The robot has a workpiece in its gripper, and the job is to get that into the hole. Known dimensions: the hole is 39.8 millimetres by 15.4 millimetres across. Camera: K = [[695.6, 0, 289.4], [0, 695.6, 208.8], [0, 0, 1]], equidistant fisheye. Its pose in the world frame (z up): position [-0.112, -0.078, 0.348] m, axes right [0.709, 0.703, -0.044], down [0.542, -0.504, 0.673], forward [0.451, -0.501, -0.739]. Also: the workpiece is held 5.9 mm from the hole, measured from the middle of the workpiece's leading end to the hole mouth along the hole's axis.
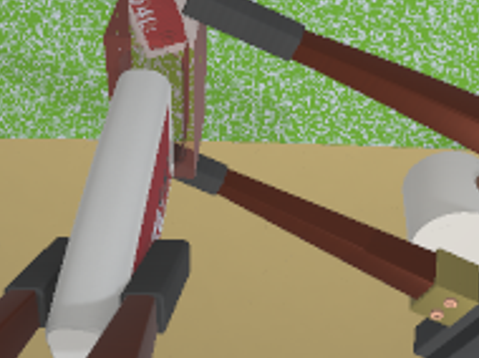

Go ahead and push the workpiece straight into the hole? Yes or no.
Yes. It's lined up and straight, so guide it straight in.

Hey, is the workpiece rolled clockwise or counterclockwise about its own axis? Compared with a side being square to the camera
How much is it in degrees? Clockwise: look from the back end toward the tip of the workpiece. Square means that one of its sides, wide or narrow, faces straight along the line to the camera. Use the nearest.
Counterclockwise, 13.2 deg

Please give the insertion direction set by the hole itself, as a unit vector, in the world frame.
[-0.09, 0.07, -0.99]

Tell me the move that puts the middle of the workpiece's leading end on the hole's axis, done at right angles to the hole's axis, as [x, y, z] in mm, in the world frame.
[0.5, -0.3, -0.1]

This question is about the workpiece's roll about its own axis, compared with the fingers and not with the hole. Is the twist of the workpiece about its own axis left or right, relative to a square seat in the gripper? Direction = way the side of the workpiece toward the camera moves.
Right

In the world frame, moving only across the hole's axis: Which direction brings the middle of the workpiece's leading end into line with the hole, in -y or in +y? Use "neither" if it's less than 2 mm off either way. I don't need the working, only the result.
neither
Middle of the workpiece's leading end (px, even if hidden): [147, 127]
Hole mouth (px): [151, 113]
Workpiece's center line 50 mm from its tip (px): [107, 297]
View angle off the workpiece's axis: 43.8 deg
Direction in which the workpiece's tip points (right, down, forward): [0.03, -0.75, 0.66]
